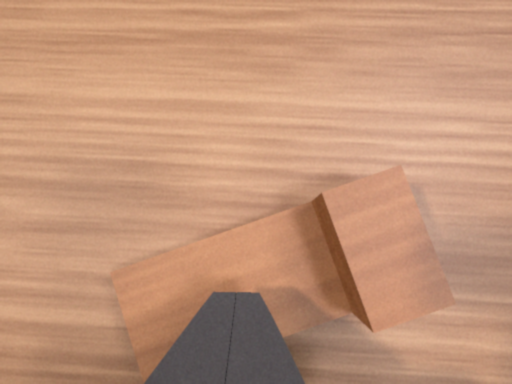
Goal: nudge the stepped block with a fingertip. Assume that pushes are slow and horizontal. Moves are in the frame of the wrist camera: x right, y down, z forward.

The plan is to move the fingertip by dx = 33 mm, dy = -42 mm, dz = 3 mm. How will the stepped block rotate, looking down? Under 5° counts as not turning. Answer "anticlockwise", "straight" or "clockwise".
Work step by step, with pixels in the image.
The push goes from (237, 302) to (341, 167).
In the image, it goes mostly up.
The center of mass is at (304, 266). Projected to the push's height, it's at (309, 271).
The push's line passes left of the center of mass.
Pushing up, left of the center of mass, turns it clockwise.
Answer: clockwise

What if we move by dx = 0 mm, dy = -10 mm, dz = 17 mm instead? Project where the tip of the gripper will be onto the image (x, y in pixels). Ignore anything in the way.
(239, 261)

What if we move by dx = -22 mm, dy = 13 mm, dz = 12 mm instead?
(172, 330)
